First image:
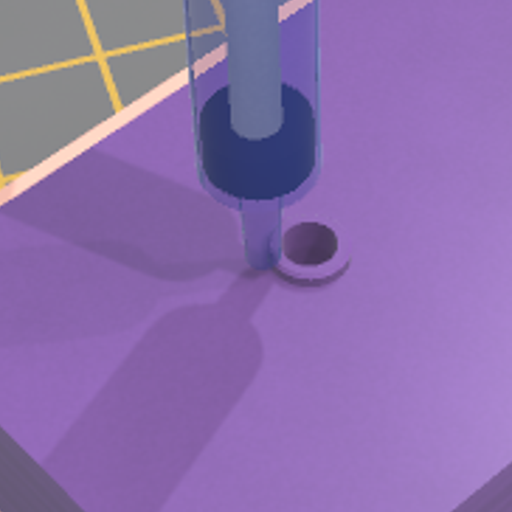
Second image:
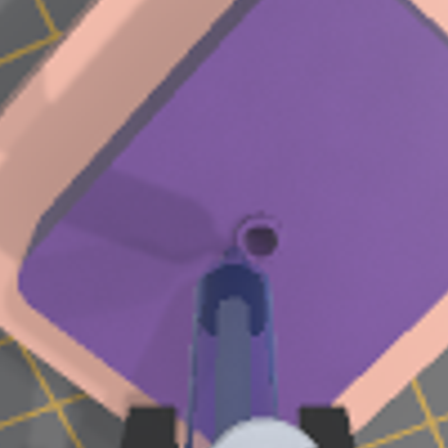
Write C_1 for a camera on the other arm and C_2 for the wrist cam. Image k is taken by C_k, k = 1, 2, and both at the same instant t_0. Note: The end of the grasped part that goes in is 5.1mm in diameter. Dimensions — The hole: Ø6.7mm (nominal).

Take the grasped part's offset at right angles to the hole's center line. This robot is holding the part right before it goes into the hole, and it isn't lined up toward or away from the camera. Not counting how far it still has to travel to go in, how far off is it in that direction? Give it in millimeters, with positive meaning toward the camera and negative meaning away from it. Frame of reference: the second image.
-2.7 mm

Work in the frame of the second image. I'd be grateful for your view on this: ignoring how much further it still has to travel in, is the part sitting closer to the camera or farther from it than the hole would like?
farther

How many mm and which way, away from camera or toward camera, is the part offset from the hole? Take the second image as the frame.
2.7 mm away from the camera.

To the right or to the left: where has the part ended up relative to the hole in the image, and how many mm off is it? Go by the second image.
To the left, 5.1 mm

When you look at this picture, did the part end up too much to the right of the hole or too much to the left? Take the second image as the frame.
left

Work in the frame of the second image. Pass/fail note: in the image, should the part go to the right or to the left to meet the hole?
To the right
